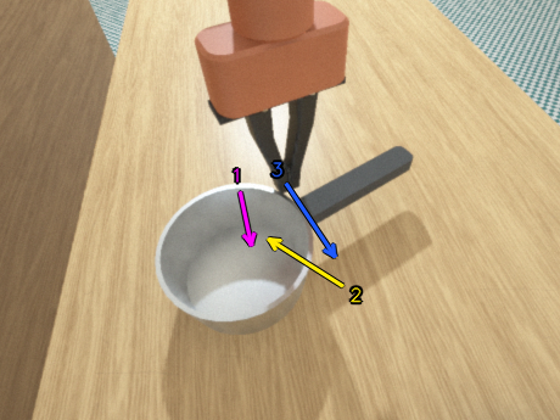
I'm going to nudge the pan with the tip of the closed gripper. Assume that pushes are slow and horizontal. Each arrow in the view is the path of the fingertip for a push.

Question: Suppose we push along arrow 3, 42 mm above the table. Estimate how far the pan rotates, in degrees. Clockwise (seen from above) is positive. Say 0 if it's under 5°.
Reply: 45
